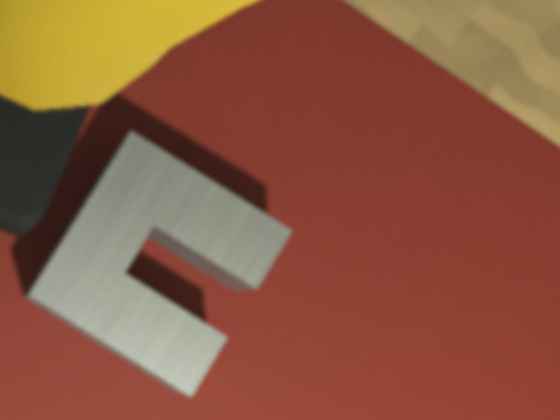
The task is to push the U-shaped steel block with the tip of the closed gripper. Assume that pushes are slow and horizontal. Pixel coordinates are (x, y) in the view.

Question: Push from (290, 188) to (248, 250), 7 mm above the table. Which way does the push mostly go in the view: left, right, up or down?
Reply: down

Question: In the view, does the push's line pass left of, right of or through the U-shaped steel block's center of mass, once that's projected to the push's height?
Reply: Right of it

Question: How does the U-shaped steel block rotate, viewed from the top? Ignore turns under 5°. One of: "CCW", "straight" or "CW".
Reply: CW
